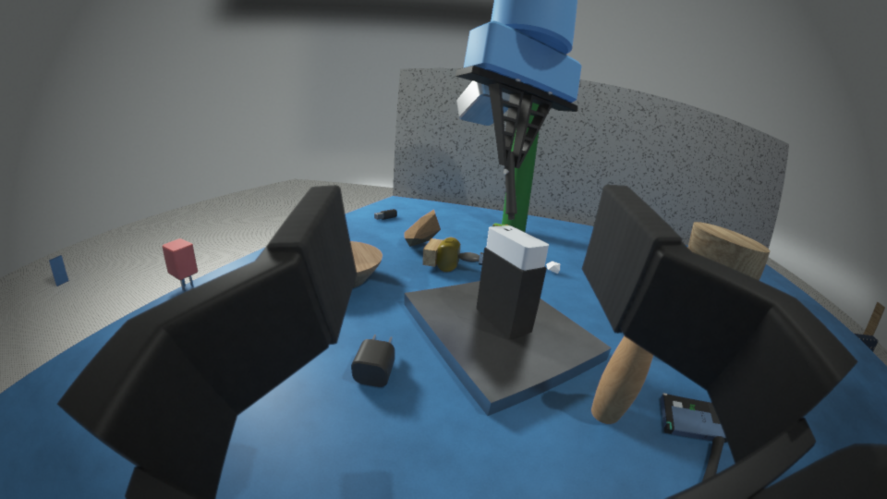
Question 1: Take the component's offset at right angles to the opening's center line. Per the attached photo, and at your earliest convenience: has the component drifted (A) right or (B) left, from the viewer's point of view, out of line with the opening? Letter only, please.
A

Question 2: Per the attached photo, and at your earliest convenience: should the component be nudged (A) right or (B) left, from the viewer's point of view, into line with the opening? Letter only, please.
B

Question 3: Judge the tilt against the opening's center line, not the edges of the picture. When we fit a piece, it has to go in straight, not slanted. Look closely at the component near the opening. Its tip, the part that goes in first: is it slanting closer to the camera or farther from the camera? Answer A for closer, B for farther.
A

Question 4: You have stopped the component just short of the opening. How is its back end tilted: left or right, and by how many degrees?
Left, 9°

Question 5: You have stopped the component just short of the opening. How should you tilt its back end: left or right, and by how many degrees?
Right, 9°

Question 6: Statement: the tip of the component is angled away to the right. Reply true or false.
true
